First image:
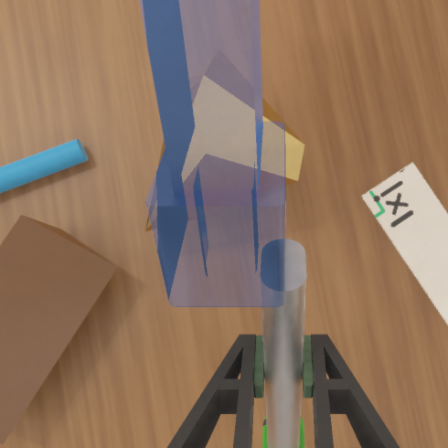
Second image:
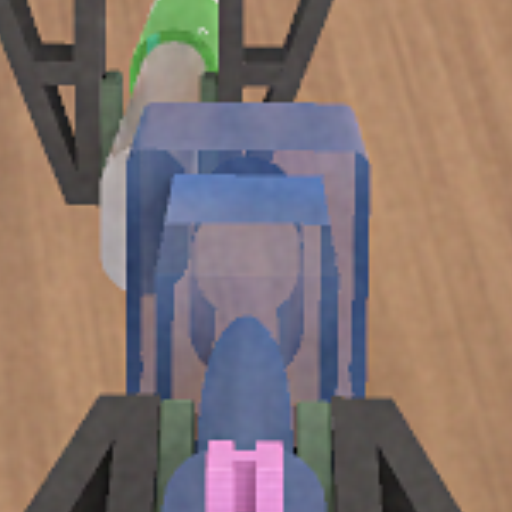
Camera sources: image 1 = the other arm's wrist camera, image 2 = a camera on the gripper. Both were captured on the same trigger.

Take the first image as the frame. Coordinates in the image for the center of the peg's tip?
(283, 263)
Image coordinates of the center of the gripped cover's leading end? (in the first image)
(232, 256)
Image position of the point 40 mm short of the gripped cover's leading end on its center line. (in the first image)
(212, 44)
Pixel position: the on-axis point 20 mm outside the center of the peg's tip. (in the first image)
(283, 174)
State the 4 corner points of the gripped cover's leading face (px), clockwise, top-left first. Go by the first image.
(189, 215), (285, 215), (285, 308), (167, 308)
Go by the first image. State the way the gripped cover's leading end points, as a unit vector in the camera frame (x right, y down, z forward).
[0.00, 0.76, 0.65]
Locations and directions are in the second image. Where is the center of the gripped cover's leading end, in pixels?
(247, 237)
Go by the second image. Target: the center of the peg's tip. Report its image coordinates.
(145, 220)
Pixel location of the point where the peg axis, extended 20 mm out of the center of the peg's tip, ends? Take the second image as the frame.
(131, 279)
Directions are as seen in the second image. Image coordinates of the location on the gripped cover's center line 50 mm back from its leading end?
(245, 425)
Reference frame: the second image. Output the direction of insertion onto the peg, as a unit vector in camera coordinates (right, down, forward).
[0.01, -0.15, 0.99]
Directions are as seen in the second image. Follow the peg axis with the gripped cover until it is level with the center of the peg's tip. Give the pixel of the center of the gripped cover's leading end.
(247, 236)
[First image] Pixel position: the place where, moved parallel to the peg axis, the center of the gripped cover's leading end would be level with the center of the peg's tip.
(232, 258)
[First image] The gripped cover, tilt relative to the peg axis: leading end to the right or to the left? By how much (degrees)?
0°
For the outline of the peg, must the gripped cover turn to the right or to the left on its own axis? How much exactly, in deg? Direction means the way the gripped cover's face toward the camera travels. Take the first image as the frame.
0°
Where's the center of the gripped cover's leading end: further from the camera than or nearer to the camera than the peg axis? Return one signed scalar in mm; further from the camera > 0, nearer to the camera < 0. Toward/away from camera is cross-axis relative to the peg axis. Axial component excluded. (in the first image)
2.2
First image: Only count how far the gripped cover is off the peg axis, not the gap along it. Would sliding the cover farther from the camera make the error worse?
Yes
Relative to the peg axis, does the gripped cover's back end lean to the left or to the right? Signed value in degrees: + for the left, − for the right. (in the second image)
0
